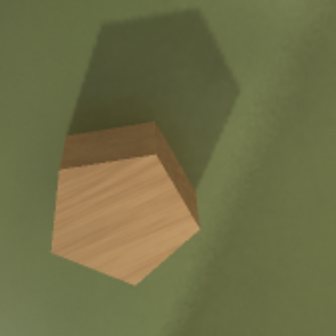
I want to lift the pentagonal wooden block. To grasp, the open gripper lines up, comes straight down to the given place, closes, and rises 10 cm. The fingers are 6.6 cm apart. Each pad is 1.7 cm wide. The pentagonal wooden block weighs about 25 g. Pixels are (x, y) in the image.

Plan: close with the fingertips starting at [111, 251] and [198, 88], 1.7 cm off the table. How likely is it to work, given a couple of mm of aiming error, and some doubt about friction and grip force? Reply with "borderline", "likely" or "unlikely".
unlikely
